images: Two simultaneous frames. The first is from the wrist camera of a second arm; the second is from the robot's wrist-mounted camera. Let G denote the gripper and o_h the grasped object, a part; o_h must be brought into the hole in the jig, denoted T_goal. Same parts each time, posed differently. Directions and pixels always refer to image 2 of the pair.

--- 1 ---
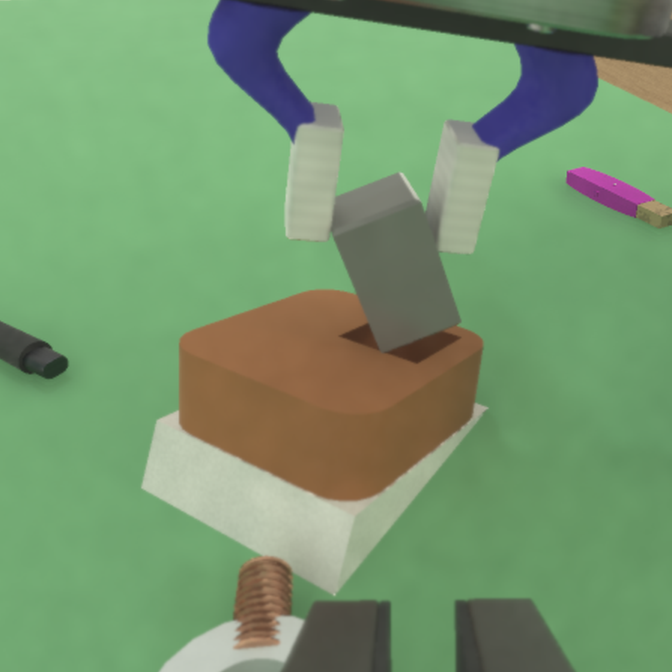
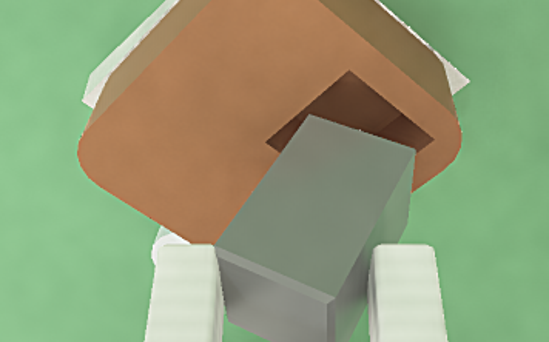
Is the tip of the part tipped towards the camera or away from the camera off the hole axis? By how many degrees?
Towards, 5°

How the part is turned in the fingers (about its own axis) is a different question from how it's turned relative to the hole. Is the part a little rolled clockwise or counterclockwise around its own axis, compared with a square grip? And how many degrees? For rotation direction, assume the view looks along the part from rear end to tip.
Counterclockwise, 2°
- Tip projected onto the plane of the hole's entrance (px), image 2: [360, 148]
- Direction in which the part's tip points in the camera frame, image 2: [0.46, -0.60, 0.66]

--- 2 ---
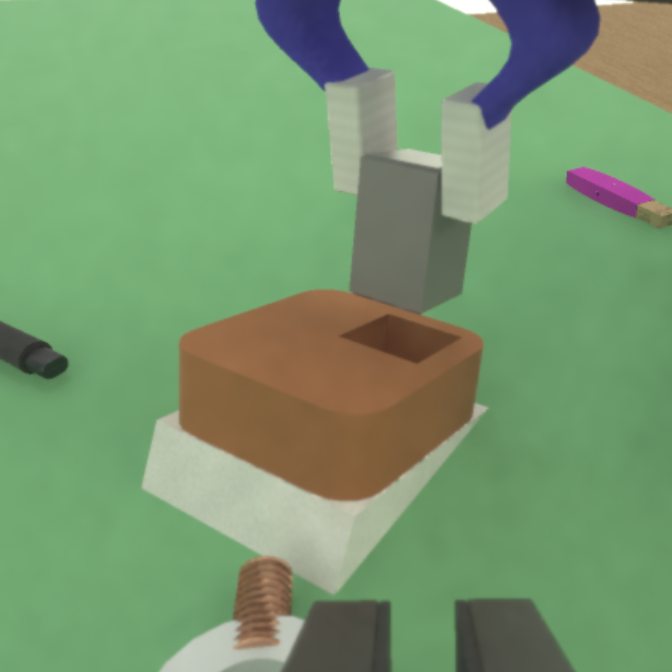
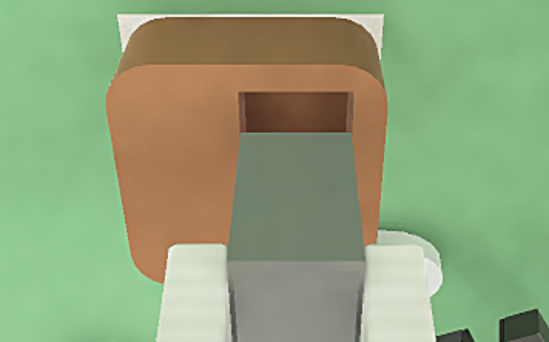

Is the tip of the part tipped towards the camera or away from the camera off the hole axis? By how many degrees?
0°

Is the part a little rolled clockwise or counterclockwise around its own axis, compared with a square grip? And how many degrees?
0°

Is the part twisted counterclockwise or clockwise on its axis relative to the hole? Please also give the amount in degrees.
0°
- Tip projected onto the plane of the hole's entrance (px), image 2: [296, 138]
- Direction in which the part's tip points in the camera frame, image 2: [0.00, -0.53, 0.85]

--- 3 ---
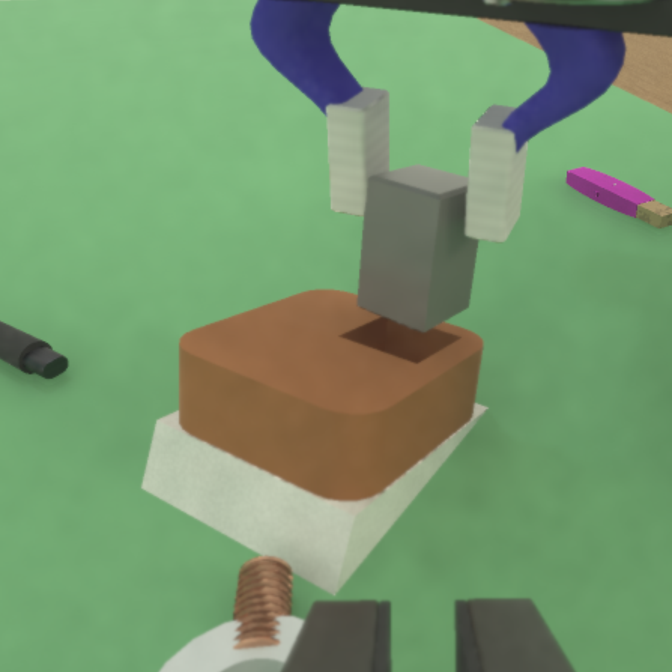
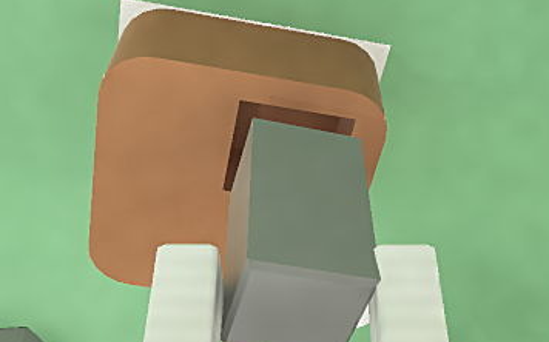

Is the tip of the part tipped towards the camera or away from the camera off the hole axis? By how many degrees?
Towards, 5°

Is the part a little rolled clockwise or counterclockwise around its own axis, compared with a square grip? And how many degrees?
Clockwise, 15°

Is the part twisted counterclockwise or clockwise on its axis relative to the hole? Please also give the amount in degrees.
Clockwise, 3°
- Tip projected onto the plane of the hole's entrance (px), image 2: [293, 143]
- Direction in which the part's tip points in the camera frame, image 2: [-0.02, -0.60, 0.80]

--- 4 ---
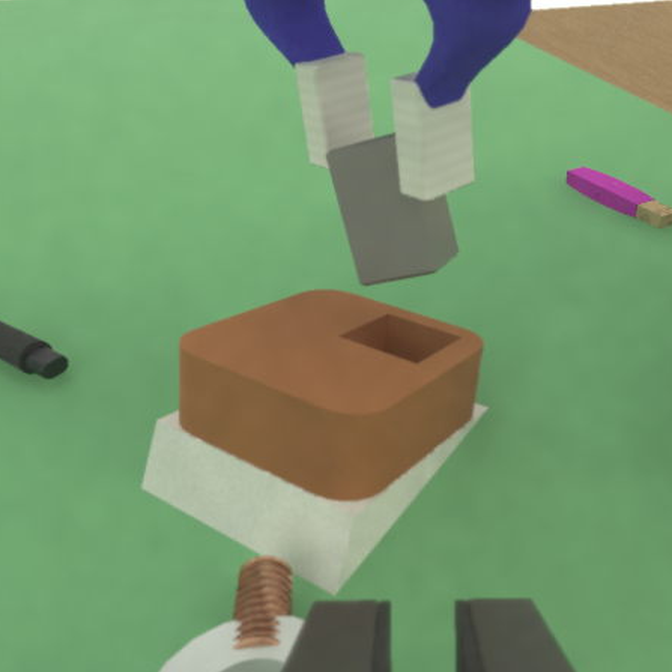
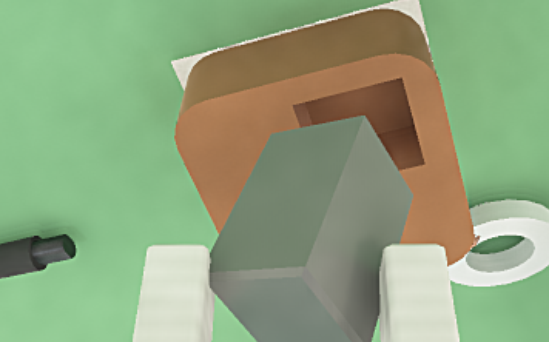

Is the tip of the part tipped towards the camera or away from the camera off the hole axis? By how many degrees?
Towards, 8°

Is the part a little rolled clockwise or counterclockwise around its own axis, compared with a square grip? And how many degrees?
Counterclockwise, 31°

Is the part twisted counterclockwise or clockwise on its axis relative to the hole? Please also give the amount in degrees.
Counterclockwise, 12°
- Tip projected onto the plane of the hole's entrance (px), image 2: [339, 114]
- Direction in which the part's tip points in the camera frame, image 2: [0.33, -0.64, 0.70]

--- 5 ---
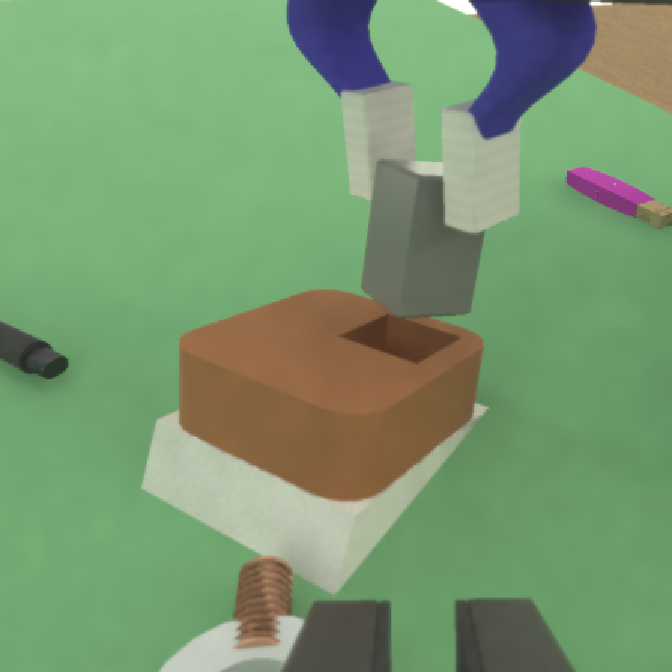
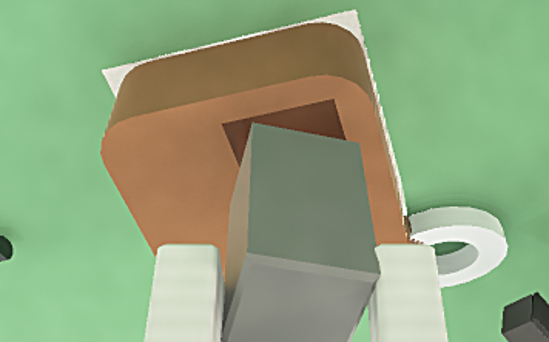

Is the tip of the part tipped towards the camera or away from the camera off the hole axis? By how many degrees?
Away, 2°

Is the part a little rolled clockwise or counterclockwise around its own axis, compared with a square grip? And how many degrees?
Clockwise, 14°

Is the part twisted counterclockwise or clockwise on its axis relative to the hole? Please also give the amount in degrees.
Clockwise, 29°
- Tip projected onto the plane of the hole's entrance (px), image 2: [292, 143]
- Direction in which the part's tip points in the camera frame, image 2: [-0.03, -0.54, 0.84]

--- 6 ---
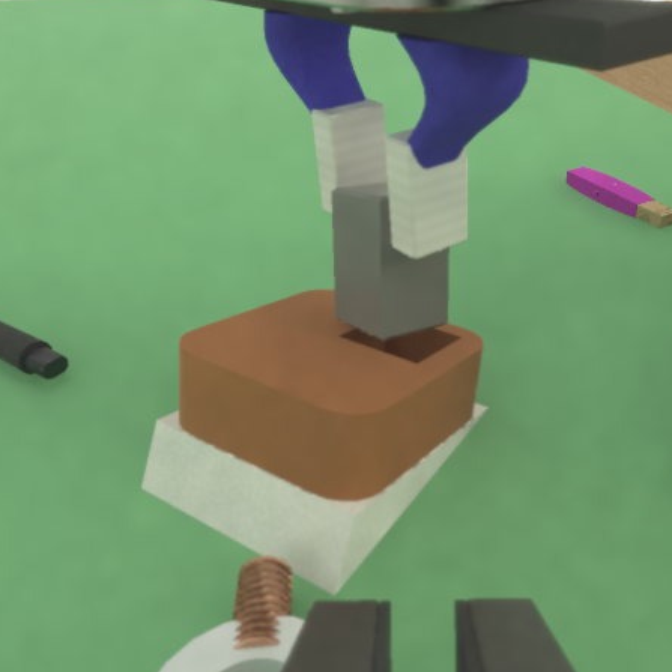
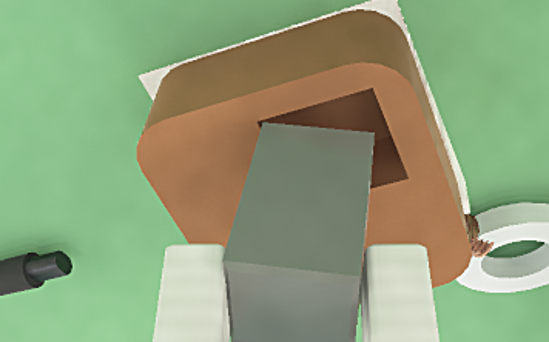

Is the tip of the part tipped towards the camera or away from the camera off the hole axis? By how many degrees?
Towards, 3°

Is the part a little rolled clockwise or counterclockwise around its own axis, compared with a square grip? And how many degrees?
0°

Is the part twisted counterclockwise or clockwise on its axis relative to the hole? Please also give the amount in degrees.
Clockwise, 21°
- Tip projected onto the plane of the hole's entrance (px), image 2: [318, 156]
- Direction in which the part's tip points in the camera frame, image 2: [0.15, -0.60, 0.79]
